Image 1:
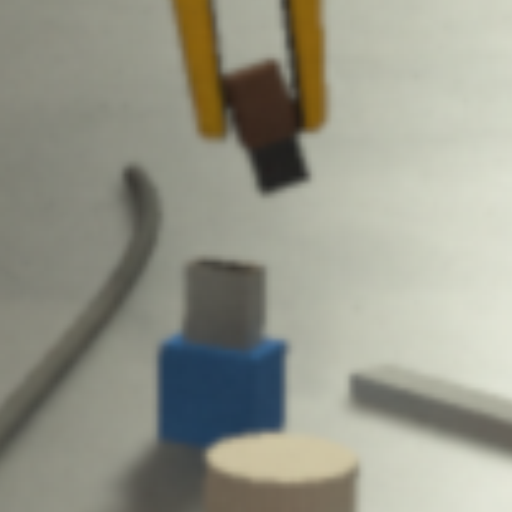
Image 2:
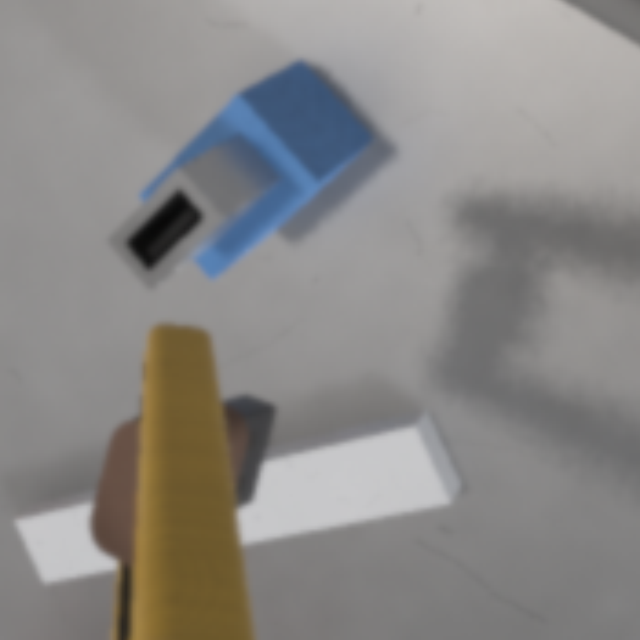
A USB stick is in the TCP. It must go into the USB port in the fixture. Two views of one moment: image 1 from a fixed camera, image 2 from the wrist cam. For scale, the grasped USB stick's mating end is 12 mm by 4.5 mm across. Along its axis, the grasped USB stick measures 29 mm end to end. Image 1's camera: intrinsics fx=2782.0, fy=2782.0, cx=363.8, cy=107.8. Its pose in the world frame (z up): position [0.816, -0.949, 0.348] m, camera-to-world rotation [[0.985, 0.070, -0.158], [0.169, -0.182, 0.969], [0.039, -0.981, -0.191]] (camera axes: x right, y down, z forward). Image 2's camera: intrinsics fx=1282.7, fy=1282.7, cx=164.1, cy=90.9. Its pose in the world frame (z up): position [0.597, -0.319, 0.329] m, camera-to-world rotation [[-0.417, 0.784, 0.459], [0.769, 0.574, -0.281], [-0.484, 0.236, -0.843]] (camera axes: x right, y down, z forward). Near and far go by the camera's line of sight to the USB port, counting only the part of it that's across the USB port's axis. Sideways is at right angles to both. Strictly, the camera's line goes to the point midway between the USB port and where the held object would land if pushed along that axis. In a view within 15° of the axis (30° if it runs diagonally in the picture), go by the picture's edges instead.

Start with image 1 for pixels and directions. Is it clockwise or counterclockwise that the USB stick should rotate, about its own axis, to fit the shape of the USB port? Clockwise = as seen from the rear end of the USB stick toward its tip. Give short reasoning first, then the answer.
Across its tip, its midline runs from [260, 194] to [309, 177]
Matched to the USB port, that would run from [262, 189] to [307, 182]
So it's rolled about 36° counterclockwise
Answer: clockwise
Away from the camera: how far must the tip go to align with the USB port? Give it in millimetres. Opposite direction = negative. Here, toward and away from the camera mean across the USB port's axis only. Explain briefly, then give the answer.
Image 1: tip at [285, 185], USB port at [225, 265]
Image 2: tip at [248, 447], USB port at [163, 230]
Let g be the gap along the axis, d the offset away from image 1's camera, and s the offset to the right in image 1
s ≈ 12.9 mm
In image 1 it looks 18.9 mm out along the axis: 0.97 g + 0.25 d = 18.9
In image 2 it looks 27.0 mm across the axis (down is positive): 0.83 d + 0.55 s = 27.0
Solving: g = 13.3 mm, d = 24.0 mm
Answer: -24.0
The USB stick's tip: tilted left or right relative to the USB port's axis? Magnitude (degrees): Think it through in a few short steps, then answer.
Tip at [285, 185]
20 mm back along its center line: [260, 106]
If it were straight, that would be at [287, 101]
The difference has a component of 27.3 px left
At about 4.34 px/mm, that's 27.3 / 4.34 = 6.3 mm
Its rear end leans asin(6.3 / 20) = 18° that way, so its tip points right
Answer: 18° right
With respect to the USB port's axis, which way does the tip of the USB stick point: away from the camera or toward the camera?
away
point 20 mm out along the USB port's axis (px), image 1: [228, 178]
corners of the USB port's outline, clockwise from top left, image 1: [195, 264], [205, 259], [256, 267], [246, 272]
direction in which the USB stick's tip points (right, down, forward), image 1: [0.27, 0.92, 0.28]
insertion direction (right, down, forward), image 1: [-0.04, 0.98, 0.19]
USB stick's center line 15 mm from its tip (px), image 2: [194, 469]
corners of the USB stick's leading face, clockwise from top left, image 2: [244, 392], [278, 405], [253, 503], [219, 489]
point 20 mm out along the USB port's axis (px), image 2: [81, 286]
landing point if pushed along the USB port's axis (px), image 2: [293, 398]
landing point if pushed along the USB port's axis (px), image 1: [283, 242]
